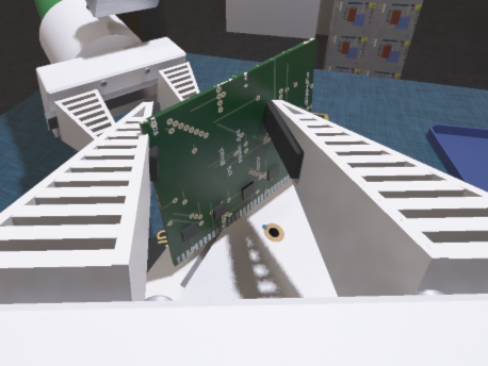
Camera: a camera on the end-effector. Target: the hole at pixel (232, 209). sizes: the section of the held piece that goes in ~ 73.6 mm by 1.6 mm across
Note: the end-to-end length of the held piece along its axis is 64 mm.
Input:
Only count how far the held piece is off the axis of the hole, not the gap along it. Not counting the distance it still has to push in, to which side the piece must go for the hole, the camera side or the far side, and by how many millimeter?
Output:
To the far side, 3.2 mm.
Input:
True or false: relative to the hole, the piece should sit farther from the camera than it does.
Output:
True
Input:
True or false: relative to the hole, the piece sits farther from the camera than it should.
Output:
False
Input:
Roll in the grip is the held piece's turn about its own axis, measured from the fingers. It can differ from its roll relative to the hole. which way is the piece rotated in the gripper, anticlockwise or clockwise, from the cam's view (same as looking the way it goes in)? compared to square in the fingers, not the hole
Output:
anticlockwise
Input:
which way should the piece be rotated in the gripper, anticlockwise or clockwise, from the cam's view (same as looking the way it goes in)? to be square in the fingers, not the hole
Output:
clockwise
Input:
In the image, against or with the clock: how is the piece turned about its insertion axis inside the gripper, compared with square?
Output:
against the clock
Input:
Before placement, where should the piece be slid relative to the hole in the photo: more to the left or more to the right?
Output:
It should be slid more to the left.
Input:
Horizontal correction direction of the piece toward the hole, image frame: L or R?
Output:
L
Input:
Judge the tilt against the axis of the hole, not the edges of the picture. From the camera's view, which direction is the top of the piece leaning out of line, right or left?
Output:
Left
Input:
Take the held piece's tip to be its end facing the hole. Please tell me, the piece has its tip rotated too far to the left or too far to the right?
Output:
Too far to the right.
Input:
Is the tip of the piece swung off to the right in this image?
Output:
Yes.
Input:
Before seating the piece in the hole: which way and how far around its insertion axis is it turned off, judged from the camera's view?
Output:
clockwise 19.3°
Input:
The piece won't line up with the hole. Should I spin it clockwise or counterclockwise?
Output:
Spin it 19.3° counterclockwise.
